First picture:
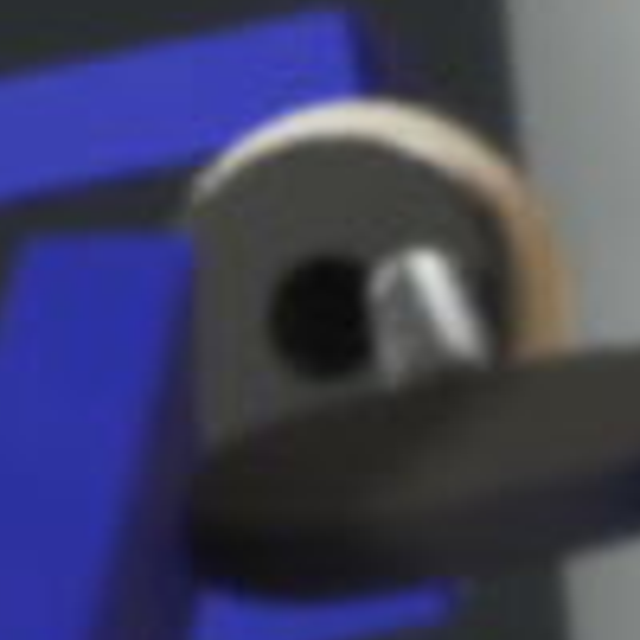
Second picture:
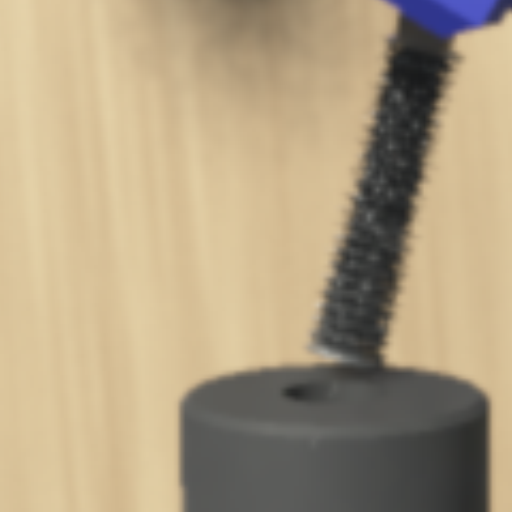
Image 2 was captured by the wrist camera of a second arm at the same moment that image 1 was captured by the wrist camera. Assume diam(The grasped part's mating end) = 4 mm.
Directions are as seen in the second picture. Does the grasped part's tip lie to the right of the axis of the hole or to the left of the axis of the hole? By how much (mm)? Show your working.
Tip at (344, 358), hole at (335, 392)
Gap along the axis ≈ 0.8 mm
Pushed straight in, it lands at (344, 375)
Its miss has a component of 8.9 px right
Scale that way ≈ 22.31 px/mm
Offset = 8.9 / 22.31 = 0.4 mm
=> 0.4 mm right
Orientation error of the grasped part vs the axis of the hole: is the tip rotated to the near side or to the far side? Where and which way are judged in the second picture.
Near side
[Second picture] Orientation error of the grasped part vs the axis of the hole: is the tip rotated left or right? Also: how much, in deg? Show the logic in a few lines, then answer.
Tip at (344, 358)
10 mm back along its center line: (398, 145)
If it were straight, that would be at (343, 139)
The difference has a component of 55.3 px right
At about 22.21 px/mm, that's 55.3 / 22.21 = 2.5 mm
Its back end leans asin(2.5 / 10) = 14° that way, so its tip points left
=> 14° left
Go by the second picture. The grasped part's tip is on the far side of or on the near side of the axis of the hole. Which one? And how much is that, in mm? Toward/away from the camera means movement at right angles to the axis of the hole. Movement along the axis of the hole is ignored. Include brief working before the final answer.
Tip at (344, 358), hole at (335, 392)
Gap along the axis ≈ 0.8 mm
Pushed straight in, it lands at (344, 375)
Its miss has a component of 17.0 px to the far side
Scale that way ≈ 4.65 px/mm
Offset = 17.0 / 4.65 = 3.7 mm
=> 3.7 mm to the far side
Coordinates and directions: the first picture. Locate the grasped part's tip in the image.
(423, 303)
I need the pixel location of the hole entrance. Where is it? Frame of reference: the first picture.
(327, 318)
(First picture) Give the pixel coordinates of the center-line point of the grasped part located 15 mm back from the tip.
(459, 417)
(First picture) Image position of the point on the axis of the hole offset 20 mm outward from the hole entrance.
(266, 331)
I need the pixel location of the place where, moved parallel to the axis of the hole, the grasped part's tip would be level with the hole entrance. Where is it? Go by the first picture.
(424, 303)
